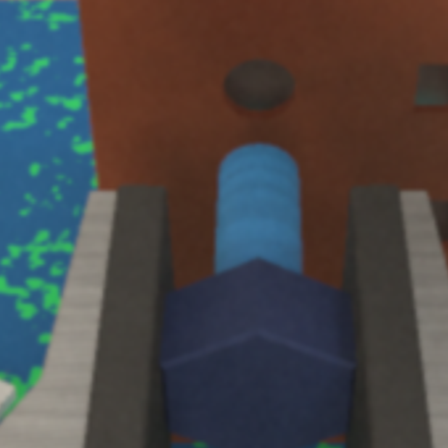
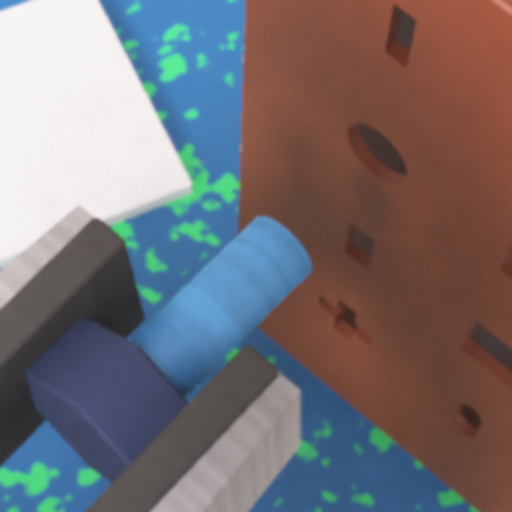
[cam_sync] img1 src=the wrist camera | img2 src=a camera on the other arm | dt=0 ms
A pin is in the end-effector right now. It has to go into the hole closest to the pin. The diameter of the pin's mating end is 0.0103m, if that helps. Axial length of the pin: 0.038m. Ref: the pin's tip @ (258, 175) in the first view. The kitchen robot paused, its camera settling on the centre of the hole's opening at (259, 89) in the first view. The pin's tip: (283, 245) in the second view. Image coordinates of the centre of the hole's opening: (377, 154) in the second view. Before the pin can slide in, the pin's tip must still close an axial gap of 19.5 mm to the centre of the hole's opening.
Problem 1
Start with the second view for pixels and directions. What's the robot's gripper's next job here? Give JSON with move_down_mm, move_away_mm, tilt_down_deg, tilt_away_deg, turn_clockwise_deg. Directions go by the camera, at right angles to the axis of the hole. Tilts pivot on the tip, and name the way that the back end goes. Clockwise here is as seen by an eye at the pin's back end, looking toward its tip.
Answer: {"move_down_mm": 0.1, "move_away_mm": 0.0, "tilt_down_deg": 0, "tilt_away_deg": 0, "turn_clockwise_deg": 0}

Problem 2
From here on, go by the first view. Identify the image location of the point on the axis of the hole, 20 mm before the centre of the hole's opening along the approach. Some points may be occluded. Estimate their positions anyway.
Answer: (259, 177)

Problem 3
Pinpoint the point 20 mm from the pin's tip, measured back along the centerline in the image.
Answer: (258, 284)

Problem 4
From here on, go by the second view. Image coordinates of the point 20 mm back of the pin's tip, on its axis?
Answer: (180, 345)

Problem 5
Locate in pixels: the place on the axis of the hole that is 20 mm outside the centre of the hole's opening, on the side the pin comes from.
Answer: (280, 248)

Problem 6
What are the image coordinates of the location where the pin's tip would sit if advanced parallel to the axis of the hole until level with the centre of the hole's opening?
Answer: (376, 154)

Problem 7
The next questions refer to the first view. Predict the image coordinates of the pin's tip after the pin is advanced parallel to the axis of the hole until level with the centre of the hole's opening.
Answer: (258, 89)
